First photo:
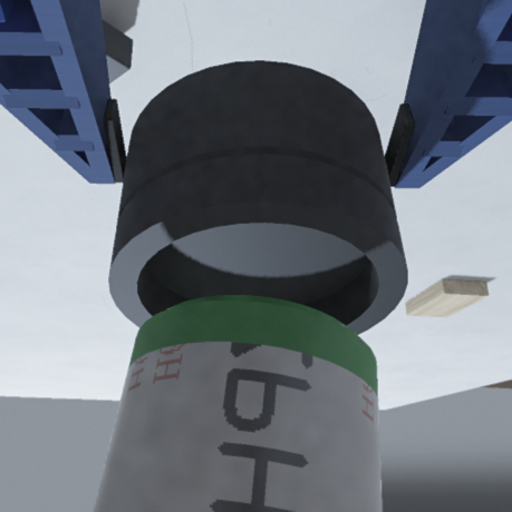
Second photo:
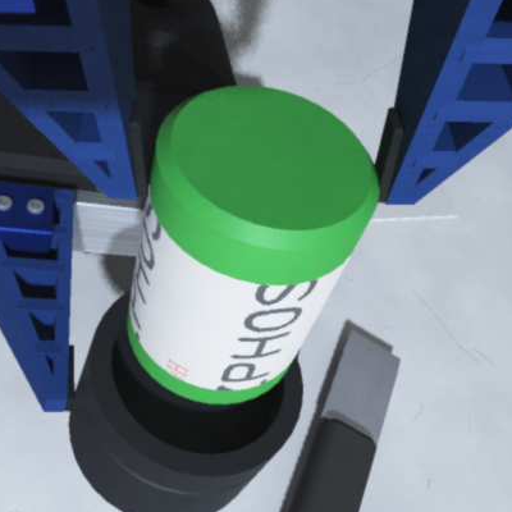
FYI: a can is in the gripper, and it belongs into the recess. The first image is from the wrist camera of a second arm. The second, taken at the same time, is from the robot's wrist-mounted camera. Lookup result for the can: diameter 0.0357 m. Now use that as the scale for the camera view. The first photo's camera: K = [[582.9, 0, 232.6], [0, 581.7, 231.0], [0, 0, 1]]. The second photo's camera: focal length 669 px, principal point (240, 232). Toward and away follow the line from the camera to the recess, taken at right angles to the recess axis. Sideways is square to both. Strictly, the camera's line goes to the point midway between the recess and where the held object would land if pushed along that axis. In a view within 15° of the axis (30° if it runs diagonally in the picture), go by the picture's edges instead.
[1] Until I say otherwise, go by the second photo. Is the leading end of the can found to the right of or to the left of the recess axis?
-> Left
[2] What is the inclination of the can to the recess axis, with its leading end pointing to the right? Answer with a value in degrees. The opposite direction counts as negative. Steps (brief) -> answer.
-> Leading end at (211, 329)
50 mm back along its center line: (271, 158)
If it were straight, that would be at (306, 163)
The difference has a component of 32.1 px to the left
At about 6.4 px/mm, that's 32.1 / 6.4 = 5.0 mm
Its tail end leans asin(5.0 / 50) = 6° that way, so its leading end points to the right
Final answer: 6
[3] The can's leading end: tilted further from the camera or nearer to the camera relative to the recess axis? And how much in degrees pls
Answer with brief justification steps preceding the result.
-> Leading end at (211, 329)
50 mm back along its center line: (271, 158)
If it were straight, that would be at (306, 163)
The difference has a component of 11.8 px nearer to the camera
At about 3.96 px/mm, that's 11.8 / 3.96 = 3.0 mm
Its tail end leans asin(3.0 / 50) = 3° that way, so its leading end points further from the camera
Final answer: 3 degrees further
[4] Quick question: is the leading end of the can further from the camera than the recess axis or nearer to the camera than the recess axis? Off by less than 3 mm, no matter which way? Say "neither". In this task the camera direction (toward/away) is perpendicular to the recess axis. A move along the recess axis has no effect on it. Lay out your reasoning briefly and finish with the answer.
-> The second photo: leading end at (211, 329), recess at (201, 366)
The first photo: leading end at (255, 349), recess at (257, 294)
Let g be the gap along the axis, d the offset away from the second photo's camera, and s the offset to the right in the second photo
s ≈ -2.0 mm
In the second photo it looks 7.6 mm out along the axis: 0.55 g + 0.83 d + 0.01 s = 7.6
In the first photo it looks 8.2 mm out along the axis: 0.87 g - 0.4 d + 0.3 s = 8.2
Solving: g = 11.0 mm, d = 1.9 mm
Final answer: neither
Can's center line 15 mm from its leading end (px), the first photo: (244, 450)
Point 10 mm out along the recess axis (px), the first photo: (258, 350)
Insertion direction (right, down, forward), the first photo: [0.00, -0.81, 0.59]
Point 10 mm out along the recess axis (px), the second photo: (214, 343)
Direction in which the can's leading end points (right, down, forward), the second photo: [-0.22, 0.64, 0.74]
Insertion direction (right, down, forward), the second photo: [-0.33, 0.63, 0.71]
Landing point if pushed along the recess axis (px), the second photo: (197, 355)
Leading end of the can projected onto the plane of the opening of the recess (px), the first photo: (253, 286)
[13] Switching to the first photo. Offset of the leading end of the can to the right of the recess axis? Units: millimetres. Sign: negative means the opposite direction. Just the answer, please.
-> -0.5
